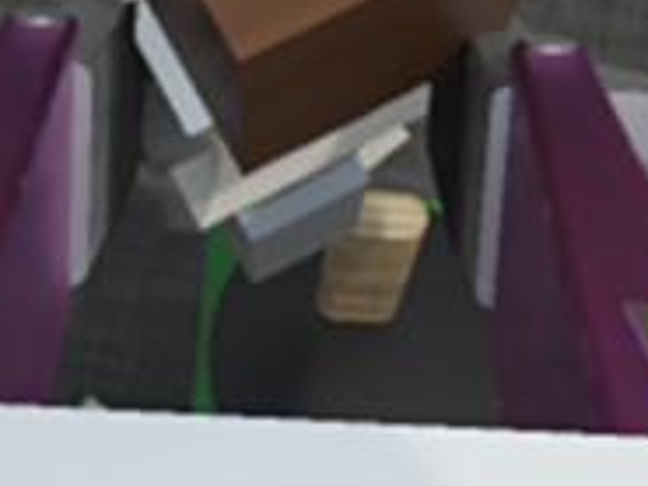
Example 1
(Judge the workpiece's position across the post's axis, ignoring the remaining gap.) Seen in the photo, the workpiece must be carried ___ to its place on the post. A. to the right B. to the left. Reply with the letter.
A
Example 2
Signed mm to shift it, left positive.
-13.9 mm
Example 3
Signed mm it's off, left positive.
13.9 mm
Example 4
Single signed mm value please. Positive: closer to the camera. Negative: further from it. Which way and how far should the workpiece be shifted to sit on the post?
-5.6
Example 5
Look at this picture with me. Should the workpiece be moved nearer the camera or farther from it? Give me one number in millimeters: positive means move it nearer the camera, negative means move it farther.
-5.6 mm
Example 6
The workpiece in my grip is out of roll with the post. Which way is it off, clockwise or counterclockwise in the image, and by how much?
Counterclockwise, by 32.2°.
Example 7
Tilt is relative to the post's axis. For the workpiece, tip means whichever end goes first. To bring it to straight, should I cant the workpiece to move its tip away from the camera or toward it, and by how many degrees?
Tip toward the camera, 3.4°
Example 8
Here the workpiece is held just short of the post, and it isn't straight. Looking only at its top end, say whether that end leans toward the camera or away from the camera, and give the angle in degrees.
Toward the camera, 3.4°
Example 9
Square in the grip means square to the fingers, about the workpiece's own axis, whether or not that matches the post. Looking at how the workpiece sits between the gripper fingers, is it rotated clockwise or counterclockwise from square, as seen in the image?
Counterclockwise
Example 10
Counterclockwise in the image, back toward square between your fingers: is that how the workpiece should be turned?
No
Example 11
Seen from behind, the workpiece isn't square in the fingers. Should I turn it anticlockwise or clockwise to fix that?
clockwise
